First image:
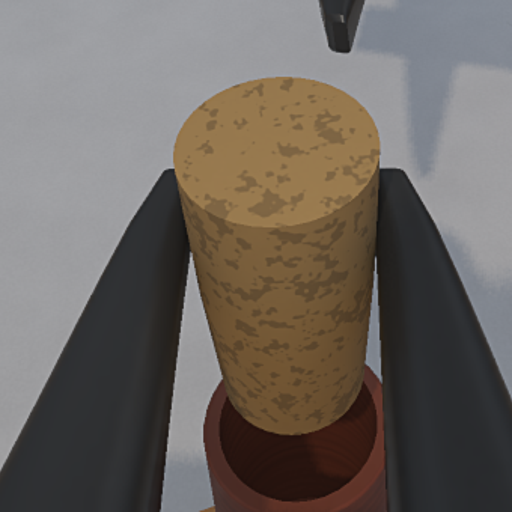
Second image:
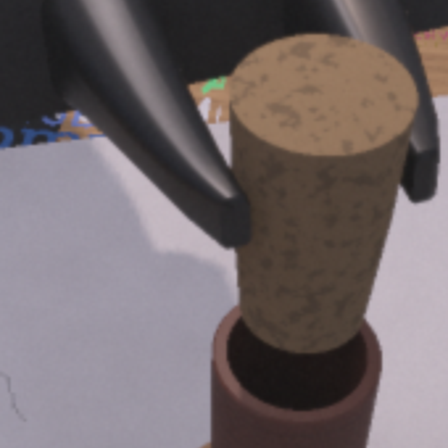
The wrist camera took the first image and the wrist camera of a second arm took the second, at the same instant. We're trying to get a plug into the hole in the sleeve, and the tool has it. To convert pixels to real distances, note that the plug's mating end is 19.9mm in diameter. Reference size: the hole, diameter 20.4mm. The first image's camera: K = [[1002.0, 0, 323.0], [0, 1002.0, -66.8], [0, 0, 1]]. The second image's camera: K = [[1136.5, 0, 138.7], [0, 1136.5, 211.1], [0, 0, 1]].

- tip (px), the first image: [293, 366]
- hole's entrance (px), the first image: [298, 421]
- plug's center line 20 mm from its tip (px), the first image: [285, 259]
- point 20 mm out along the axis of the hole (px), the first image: [290, 323]
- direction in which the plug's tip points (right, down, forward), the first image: [0.03, 0.84, 0.55]
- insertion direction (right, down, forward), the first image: [0.03, 0.84, 0.54]
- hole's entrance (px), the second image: [296, 351]
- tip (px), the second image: [302, 302]
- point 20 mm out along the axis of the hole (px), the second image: [306, 260]
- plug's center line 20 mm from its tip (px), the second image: [312, 200]
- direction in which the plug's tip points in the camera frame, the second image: [0.04, 0.69, 0.72]
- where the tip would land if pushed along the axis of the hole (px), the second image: [297, 352]
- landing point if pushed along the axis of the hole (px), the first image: [298, 420]
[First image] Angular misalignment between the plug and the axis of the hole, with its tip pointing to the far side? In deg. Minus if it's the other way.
0
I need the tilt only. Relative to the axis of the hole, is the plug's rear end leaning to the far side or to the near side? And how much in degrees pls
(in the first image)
0°
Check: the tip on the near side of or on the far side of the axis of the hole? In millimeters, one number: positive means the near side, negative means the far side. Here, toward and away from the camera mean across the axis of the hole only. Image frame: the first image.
-0.1
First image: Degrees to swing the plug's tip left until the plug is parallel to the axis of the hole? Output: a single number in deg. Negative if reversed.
0
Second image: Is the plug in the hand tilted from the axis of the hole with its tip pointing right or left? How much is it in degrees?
0°
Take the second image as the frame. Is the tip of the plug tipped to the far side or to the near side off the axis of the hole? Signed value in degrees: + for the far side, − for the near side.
0
